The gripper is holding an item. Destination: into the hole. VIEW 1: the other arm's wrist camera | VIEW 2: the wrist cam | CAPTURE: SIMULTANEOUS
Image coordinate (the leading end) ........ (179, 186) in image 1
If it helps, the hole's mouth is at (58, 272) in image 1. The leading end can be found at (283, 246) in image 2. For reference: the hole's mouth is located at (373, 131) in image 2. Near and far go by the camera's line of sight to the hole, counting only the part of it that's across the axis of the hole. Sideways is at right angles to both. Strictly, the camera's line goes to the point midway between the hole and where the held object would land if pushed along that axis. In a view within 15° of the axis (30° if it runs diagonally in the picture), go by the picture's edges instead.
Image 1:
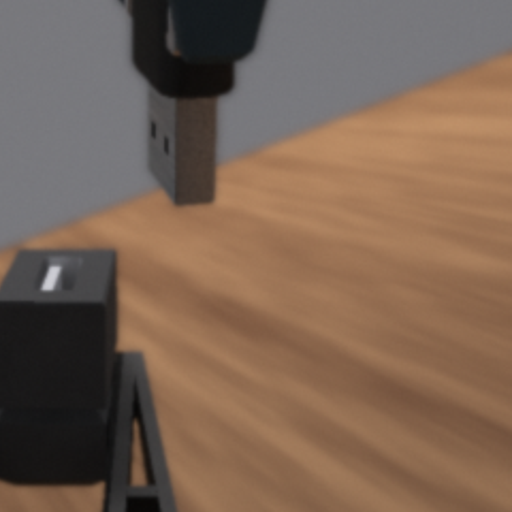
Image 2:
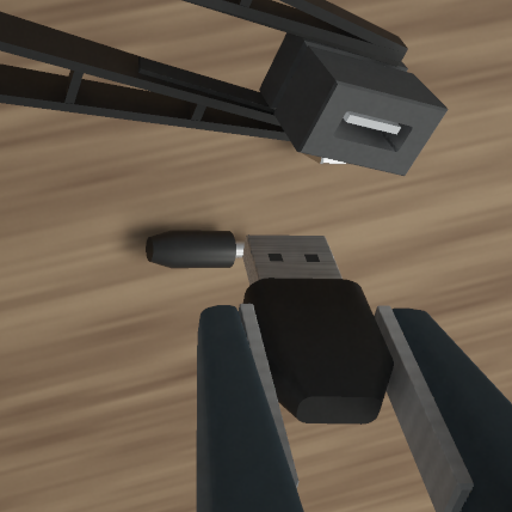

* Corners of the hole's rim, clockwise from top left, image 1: (45, 257), (83, 257), (72, 290), (30, 290)
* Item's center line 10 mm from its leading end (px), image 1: (180, 97)
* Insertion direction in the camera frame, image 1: [0.00, 0.98, 0.19]
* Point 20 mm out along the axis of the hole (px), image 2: (430, 204)
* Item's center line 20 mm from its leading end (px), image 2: (314, 339)
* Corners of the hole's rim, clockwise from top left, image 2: (347, 110), (413, 127), (397, 152), (332, 136)
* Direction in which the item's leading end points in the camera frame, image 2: [0.02, -0.58, 0.81]
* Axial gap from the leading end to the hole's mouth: 14.7 mm
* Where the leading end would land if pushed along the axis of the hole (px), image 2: (255, 190)
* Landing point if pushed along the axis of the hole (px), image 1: (179, 315)
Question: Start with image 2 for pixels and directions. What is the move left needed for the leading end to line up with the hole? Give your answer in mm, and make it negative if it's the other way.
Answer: -20.6
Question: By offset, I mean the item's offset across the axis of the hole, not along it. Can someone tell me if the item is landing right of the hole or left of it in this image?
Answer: It's landing left of it.
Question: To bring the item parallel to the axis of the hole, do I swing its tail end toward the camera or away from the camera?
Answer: Away
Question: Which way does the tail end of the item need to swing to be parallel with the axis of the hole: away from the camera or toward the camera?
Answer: Away
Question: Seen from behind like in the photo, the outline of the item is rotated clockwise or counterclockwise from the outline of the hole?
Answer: counterclockwise
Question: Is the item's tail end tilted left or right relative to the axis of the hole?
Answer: Left
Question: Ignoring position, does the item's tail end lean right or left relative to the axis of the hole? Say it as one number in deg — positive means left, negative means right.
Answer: 4
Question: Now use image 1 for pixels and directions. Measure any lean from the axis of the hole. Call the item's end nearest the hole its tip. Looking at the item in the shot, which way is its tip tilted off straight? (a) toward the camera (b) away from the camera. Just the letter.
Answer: b
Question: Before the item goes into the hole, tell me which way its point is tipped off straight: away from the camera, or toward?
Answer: Away
